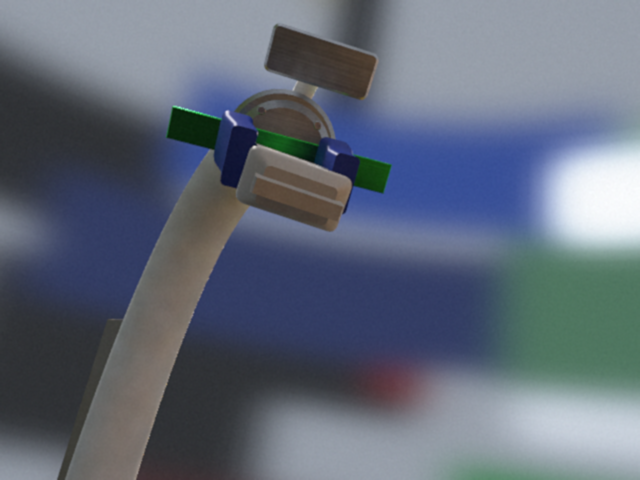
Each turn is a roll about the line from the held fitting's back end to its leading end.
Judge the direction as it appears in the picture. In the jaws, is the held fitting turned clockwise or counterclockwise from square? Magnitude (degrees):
Clockwise, 4.7°

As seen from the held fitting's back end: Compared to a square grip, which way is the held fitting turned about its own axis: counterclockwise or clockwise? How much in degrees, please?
Counterclockwise, 4.7°
